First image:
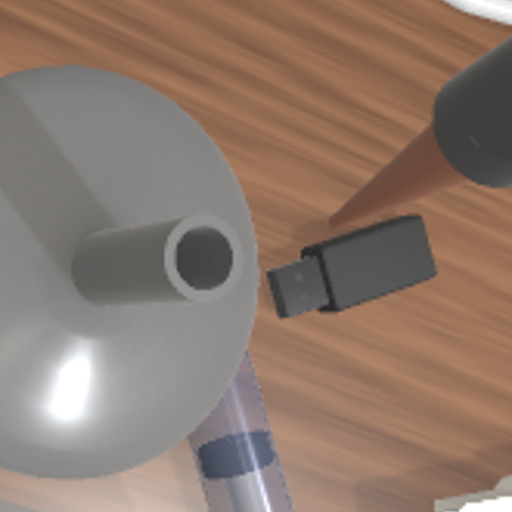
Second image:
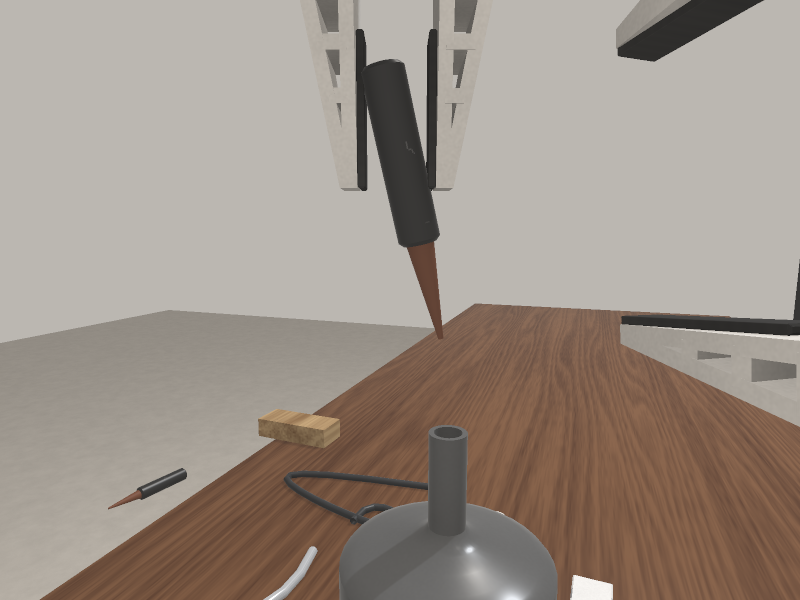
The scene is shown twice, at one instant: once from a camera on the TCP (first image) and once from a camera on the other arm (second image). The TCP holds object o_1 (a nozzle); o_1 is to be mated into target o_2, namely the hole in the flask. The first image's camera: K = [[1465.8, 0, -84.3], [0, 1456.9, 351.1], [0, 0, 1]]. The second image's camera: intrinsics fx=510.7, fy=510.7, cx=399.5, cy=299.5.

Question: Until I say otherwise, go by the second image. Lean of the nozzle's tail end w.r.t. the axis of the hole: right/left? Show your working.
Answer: Tip at (440, 338)
50 mm back along its center line: (396, 135)
If it were straight, that would be at (443, 132)
The difference has a component of 45.5 px left
At about 4.27 px/mm, that's 45.5 / 4.27 = 10.7 mm
Its tail end leans asin(10.7 / 50) = 12° that way, so its tip points right
=> Left
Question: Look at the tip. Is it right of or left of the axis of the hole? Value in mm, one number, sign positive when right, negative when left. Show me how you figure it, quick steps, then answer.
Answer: Tip at (440, 338), hole at (448, 432)
Gap along the axis ≈ 24.4 mm
Pushed straight in, it lands at (439, 431)
Its miss has a component of 8.5 px left
Scale that way ≈ 3.9 px/mm
Offset = 8.5 / 3.9 = 2.2 mm
=> -2.2
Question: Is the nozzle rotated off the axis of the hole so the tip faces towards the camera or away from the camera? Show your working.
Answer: If it were straight, the nozzle would be seen about 78° from end-on
It's seen about 72° from end-on
Its tail end leans 78 - 72 = 6° towards the camera, so its tip points away from the camera
=> Away
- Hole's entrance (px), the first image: (204, 258)
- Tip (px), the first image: (335, 222)
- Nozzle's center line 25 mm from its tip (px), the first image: (485, 130)
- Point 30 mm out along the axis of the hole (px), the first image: (362, 240)
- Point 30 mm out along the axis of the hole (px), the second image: (449, 317)
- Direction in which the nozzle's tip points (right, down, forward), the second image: [0.22, 0.95, 0.22]
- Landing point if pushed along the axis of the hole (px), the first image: (210, 239)
